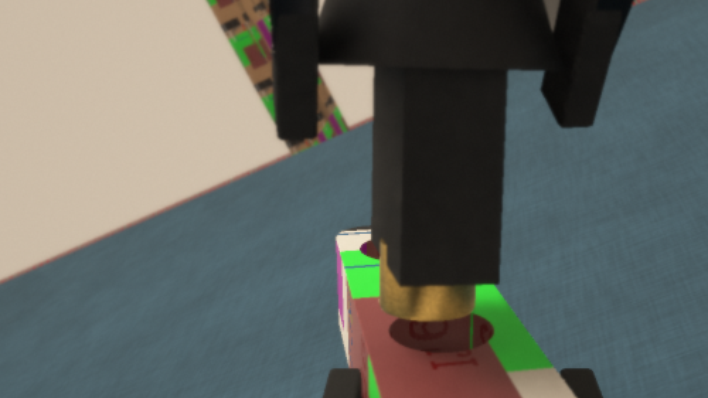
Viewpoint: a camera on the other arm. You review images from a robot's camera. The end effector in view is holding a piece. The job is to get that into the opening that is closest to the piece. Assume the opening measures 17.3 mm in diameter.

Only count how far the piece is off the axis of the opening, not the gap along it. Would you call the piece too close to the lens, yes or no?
Yes
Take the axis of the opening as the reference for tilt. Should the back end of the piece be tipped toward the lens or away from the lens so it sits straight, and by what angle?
Toward the lens, 7°
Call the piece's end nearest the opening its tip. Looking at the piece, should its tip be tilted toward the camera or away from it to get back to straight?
away
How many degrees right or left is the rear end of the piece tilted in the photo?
2° right.
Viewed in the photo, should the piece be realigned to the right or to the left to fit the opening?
Right
